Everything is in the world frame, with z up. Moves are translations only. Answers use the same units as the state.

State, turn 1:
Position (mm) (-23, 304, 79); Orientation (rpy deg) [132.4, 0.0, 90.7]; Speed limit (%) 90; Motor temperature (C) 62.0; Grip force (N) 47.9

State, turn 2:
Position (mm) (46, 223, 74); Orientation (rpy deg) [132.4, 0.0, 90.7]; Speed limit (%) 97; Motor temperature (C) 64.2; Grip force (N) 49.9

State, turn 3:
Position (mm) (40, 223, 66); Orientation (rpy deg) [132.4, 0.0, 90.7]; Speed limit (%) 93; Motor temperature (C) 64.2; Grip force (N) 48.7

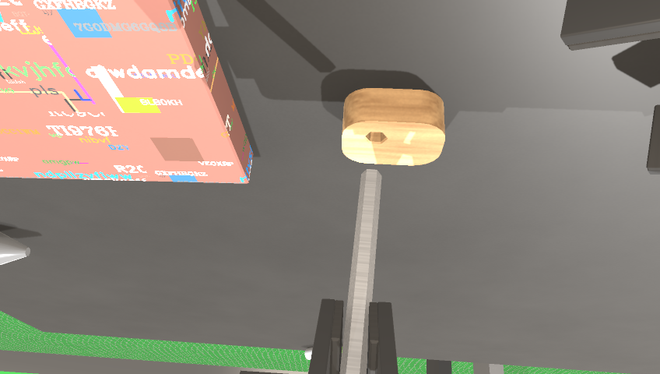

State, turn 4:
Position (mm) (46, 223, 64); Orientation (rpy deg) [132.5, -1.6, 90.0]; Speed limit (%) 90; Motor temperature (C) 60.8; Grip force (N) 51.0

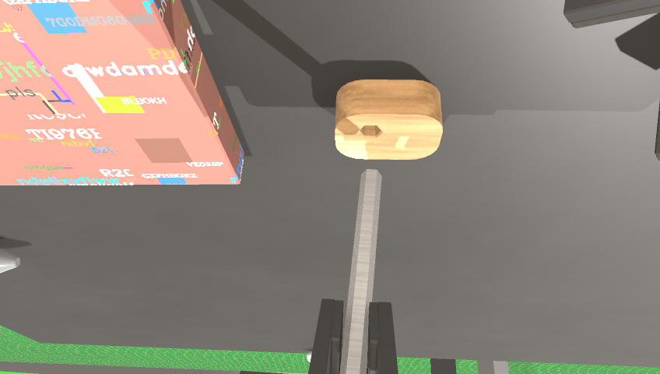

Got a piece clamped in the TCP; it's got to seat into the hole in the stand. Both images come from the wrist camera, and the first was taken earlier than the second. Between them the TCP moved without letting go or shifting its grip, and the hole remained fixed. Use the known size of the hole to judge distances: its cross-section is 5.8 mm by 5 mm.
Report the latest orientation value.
[132.5, -1.6, 90.0]
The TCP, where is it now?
(46, 223, 64)
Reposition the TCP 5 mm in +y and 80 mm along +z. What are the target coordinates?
(46, 228, 144)
